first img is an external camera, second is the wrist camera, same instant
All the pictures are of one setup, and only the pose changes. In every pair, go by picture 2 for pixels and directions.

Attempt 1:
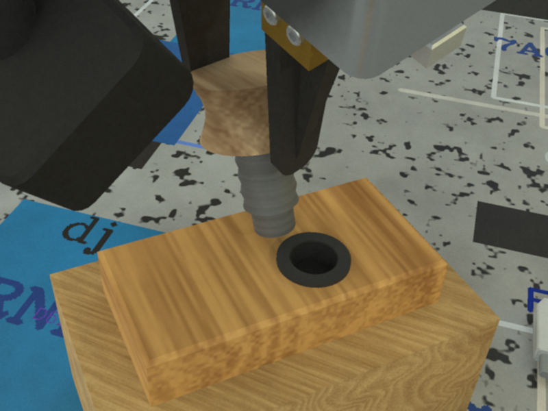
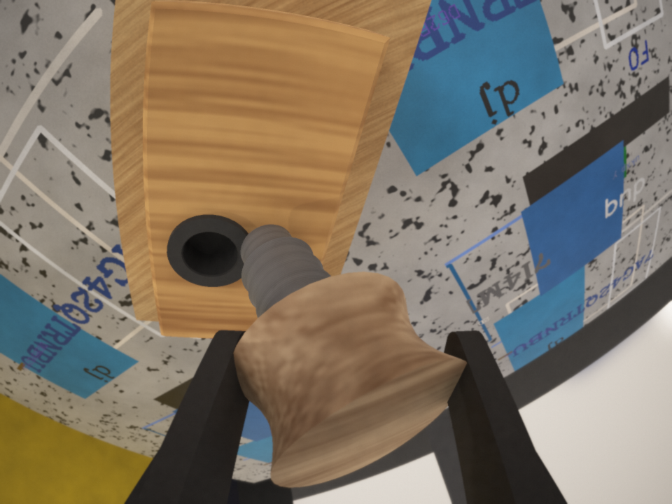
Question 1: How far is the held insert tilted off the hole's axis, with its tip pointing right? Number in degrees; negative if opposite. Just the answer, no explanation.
-15
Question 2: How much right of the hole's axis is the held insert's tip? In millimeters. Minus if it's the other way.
+16
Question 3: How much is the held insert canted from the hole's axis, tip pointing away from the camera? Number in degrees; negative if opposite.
+3
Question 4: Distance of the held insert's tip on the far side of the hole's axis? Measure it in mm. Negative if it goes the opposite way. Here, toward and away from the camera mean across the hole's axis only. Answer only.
-7

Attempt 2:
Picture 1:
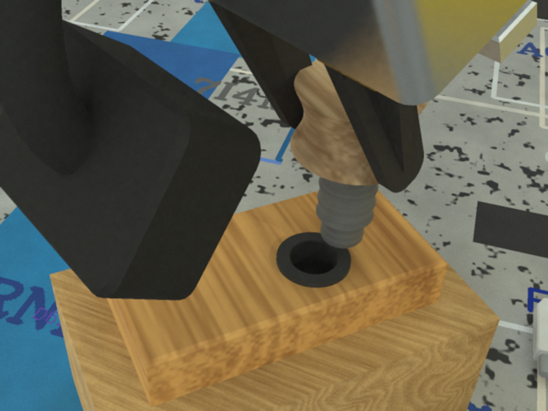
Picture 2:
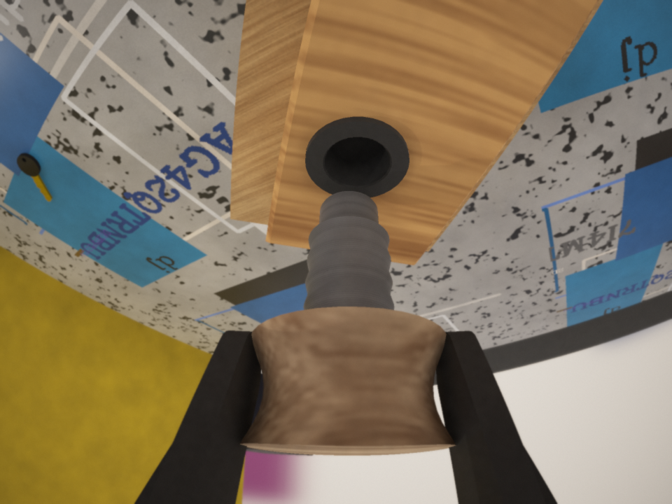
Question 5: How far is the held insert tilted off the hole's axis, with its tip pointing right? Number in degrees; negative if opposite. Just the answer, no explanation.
0
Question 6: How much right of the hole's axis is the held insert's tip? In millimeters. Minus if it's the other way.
-2
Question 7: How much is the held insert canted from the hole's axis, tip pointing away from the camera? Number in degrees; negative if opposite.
0
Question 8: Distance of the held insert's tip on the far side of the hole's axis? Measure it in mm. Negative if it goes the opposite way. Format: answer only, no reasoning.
+10
